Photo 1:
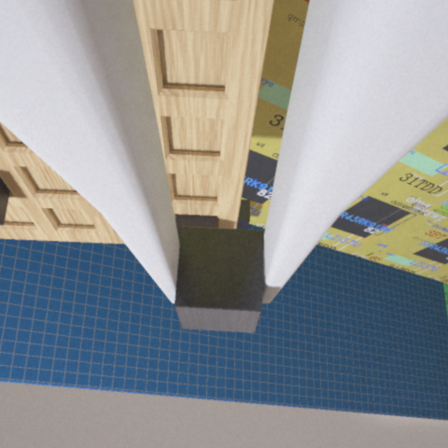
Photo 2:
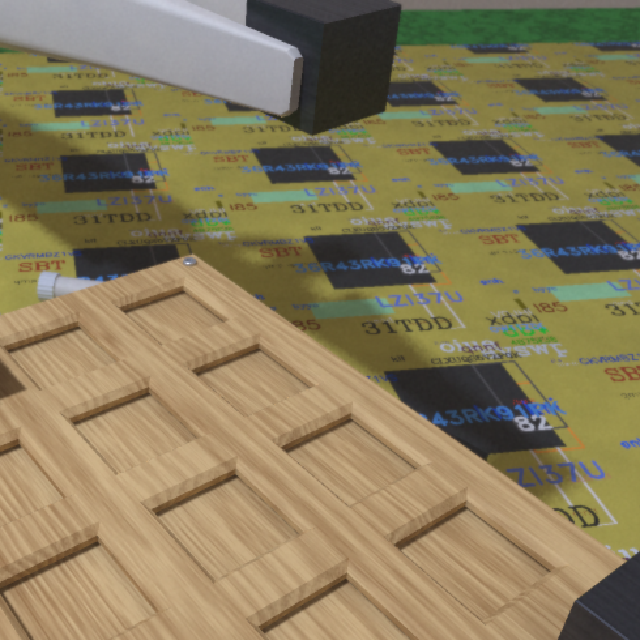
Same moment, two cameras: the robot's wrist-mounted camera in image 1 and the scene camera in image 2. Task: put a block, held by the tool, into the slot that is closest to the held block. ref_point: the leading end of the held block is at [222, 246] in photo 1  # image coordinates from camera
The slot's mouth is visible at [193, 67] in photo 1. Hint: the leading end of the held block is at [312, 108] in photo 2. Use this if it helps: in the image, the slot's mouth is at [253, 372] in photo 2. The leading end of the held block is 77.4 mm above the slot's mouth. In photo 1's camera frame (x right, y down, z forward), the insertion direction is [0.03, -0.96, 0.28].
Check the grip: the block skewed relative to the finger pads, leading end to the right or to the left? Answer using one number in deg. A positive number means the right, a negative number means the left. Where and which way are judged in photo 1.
+3
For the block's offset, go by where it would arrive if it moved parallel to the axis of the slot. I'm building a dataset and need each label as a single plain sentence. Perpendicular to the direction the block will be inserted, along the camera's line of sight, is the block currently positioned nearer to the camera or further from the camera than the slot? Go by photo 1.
It is positioned nearer to the camera.
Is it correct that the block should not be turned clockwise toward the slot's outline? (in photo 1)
No
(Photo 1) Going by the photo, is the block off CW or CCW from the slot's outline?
It's off 3° CCW.
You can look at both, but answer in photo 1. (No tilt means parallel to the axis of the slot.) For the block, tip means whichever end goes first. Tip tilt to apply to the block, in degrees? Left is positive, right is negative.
+2°
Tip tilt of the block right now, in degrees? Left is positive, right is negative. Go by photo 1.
-2°
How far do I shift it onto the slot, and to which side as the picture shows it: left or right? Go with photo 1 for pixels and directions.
13.4 mm to the left
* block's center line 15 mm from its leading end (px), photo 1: [220, 287]
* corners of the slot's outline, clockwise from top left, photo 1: [156, 33], [229, 37], [225, 95], [162, 92]
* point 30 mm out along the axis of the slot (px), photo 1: [189, 130]
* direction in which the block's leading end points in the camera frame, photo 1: [0.06, -0.96, 0.26]
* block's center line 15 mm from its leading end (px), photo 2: [318, 48]
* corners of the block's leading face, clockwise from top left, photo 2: [241, 103], [313, 82], [385, 112], [312, 136]
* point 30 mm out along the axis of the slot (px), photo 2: [261, 285]
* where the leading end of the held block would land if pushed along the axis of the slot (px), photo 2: [284, 355]
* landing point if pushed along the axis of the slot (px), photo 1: [227, 65]
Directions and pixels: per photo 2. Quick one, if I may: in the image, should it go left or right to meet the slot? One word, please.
left
